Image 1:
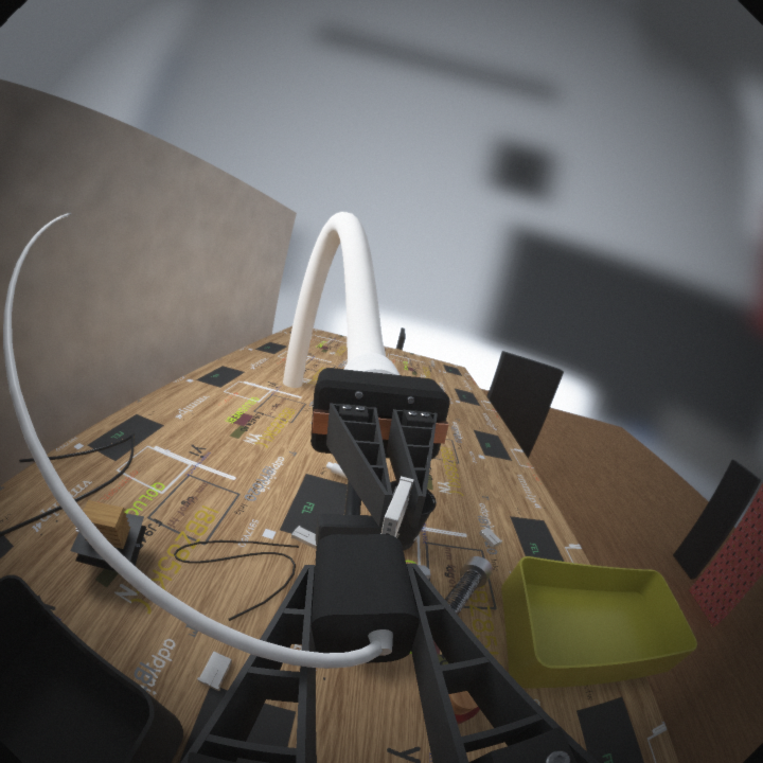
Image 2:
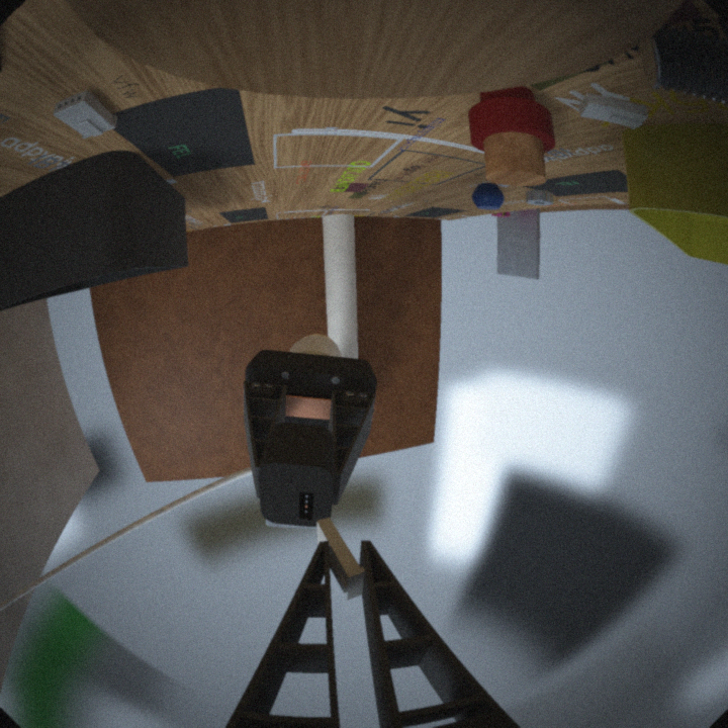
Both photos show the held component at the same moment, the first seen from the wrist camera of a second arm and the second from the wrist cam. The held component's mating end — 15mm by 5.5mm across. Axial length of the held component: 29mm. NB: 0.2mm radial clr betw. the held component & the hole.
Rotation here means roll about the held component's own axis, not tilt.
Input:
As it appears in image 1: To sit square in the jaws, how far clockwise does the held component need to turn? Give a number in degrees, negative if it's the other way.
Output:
0
